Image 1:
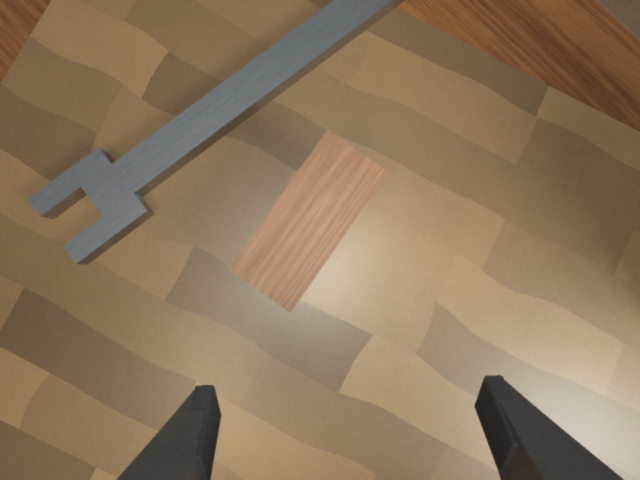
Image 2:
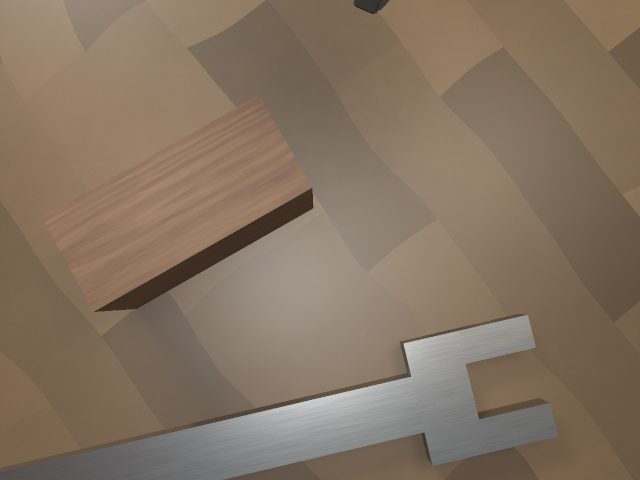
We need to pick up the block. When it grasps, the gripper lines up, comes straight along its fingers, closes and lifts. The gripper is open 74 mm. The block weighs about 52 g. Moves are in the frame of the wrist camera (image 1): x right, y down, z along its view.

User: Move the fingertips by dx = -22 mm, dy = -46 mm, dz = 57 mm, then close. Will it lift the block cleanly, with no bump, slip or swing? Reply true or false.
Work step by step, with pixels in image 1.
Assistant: Open fingertips: (197, 237) and (374, 233)
Their height above the table: 30 mm
Way in: clear.
The fingers overlap it by 23 mm from their tips.
Width at the pads: 40 mm
Once gripped, the pads press on it head-on.
Weight: about 52 g
Center of mass: (309, 226)
The pads can hold that.
Answer: true
